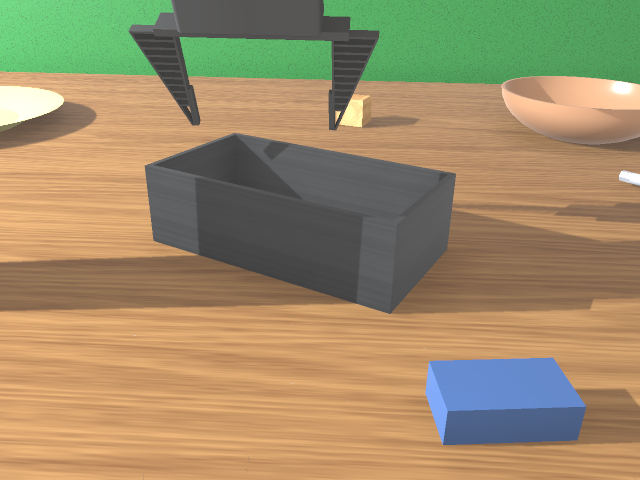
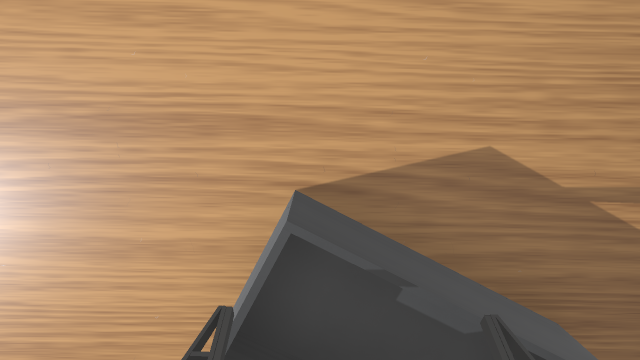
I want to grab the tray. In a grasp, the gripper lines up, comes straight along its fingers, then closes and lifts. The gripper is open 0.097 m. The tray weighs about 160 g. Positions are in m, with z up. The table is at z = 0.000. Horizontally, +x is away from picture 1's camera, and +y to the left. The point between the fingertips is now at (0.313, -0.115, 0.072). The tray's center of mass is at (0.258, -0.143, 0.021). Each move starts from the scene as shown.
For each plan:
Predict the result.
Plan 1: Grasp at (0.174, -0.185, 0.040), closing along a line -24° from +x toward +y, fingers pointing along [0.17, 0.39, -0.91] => It's held firmly, and lifts cleanly.
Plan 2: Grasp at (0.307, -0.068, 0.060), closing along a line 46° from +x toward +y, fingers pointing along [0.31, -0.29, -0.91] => The fingers miss it, and close on air.
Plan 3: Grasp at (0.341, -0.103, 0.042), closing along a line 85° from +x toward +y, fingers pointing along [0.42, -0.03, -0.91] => It slips out as the fingers close.
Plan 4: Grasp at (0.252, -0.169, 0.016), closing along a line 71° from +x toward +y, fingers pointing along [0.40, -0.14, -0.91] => A finger hits the tray on the way in.
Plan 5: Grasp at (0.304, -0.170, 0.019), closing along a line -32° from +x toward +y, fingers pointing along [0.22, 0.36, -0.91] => It's held firmly, and lifts cleanly.
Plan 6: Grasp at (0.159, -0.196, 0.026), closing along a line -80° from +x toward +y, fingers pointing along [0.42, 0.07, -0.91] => The fingers miss it, and close on air.
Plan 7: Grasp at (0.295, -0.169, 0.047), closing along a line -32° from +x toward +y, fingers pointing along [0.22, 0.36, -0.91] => It's held firmly, and lifts cleanly.
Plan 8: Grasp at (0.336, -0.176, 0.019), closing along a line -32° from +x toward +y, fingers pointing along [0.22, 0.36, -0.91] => It's held firmly, and lifts cleanly.
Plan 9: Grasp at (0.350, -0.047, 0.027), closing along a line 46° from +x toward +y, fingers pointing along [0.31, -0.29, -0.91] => It's held firmly, and lifts cleanly.
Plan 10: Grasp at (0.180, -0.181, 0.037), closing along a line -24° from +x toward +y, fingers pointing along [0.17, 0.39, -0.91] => It's held firmly, and lifts cleanly.
